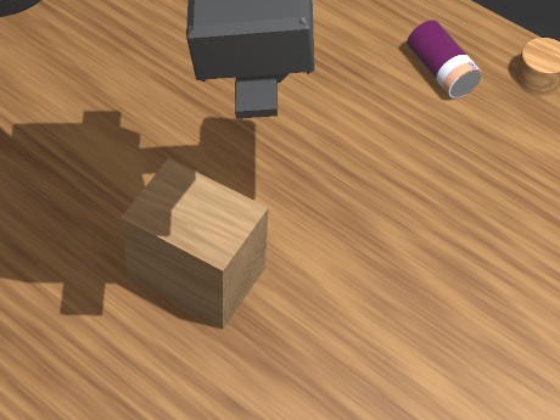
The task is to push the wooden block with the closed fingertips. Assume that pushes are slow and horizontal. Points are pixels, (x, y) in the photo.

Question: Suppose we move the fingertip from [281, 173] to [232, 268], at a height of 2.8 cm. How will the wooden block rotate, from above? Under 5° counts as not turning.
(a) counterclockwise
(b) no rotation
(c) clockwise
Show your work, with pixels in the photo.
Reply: In the photo, it goes mostly down.
The center of mass is at [195, 243].
The push's line passes right of the center of mass.
Pushing down, right of the center of mass, turns it clockwise.
Answer: c
